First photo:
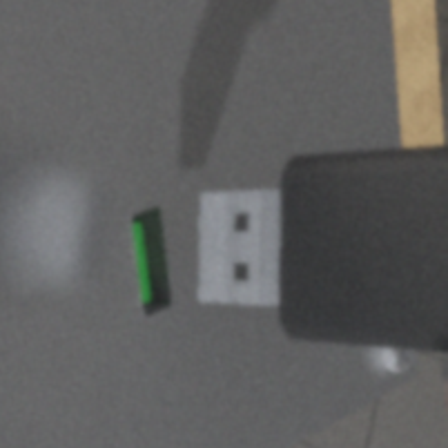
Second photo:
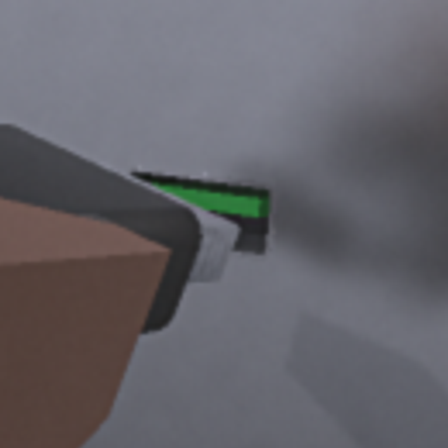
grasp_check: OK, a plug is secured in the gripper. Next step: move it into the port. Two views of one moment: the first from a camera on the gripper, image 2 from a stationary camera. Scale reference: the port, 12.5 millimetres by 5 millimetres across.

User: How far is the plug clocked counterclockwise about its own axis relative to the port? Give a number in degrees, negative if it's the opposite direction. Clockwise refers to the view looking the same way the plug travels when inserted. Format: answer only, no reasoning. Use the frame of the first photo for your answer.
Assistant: -16
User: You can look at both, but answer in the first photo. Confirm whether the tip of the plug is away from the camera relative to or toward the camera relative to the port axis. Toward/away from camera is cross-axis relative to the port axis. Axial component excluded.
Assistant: Toward
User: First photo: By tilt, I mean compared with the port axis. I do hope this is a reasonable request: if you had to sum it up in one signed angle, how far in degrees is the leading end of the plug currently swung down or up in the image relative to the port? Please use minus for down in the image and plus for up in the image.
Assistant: -4°
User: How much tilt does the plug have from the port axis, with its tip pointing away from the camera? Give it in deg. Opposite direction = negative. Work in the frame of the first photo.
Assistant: +3
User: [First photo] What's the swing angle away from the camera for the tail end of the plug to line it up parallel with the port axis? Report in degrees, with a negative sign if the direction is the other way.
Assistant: +3
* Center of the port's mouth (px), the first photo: (152, 261)
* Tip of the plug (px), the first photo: (212, 247)
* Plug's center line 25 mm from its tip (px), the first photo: (433, 248)
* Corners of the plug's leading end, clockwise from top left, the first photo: (198, 192), (227, 193), (225, 300), (197, 301)
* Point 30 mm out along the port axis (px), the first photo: (403, 291)
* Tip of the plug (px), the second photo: (162, 222)
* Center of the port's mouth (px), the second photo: (197, 212)
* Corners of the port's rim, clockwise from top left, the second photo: (129, 170), (272, 189), (266, 255), (124, 235)
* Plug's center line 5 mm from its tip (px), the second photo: (128, 224)
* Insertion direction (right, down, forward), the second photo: [0.34, -0.04, 0.94]
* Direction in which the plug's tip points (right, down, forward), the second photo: [0.26, -0.02, 0.97]
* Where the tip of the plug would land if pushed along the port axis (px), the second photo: (226, 217)
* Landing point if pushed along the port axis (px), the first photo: (149, 240)
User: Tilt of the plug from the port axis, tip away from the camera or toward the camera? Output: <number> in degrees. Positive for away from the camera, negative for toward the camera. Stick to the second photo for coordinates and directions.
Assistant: +5
